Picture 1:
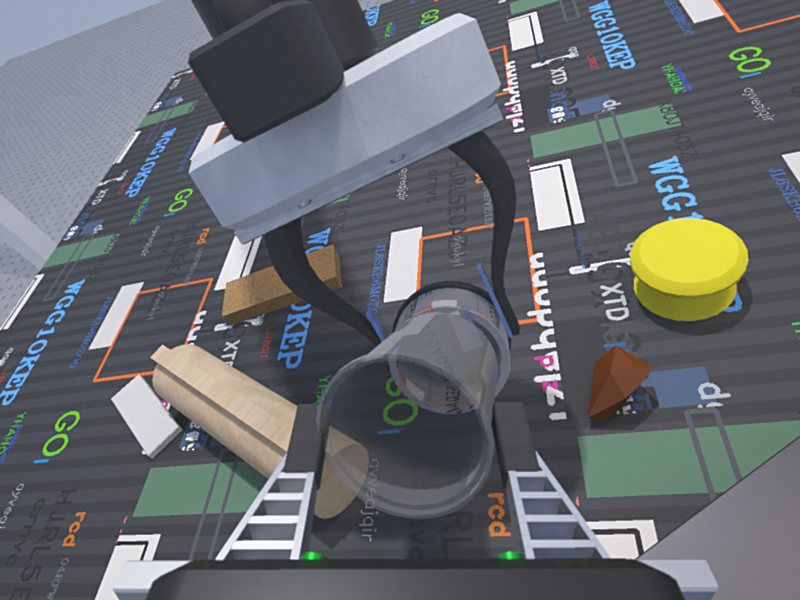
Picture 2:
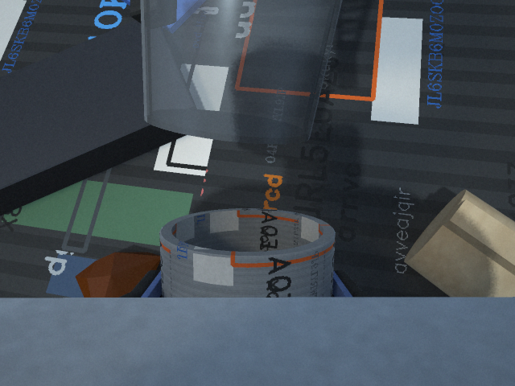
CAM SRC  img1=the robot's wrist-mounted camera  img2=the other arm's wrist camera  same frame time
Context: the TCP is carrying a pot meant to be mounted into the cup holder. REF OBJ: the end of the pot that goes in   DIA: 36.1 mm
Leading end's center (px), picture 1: (441, 365)
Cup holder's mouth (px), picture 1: (448, 362)
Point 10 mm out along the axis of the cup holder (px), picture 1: (447, 376)
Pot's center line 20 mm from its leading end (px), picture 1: (426, 393)
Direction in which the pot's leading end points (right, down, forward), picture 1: [0.29, -0.28, 0.91]
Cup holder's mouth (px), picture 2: (247, 226)
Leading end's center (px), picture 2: (228, 125)
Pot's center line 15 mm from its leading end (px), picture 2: (236, 54)
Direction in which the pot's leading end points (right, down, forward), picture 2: [-0.13, 0.94, 0.31]
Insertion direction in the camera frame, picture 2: [-0.01, 0.98, 0.18]
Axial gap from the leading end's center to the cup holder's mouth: 27 mm
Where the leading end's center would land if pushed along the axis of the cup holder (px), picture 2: (229, 241)
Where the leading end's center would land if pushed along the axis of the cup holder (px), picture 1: (445, 330)
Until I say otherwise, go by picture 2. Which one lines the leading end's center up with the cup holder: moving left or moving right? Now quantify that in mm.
5 mm right
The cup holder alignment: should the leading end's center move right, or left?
Right
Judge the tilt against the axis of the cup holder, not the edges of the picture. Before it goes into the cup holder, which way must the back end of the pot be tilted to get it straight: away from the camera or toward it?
The back end must be tilted 8° away from the camera.
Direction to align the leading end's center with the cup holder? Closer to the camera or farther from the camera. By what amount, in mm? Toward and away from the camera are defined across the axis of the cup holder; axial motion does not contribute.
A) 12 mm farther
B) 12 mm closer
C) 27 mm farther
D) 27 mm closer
A
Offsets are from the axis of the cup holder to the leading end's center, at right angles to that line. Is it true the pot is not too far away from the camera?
Yes
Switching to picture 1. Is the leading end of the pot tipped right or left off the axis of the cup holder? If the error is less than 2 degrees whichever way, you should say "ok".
Right
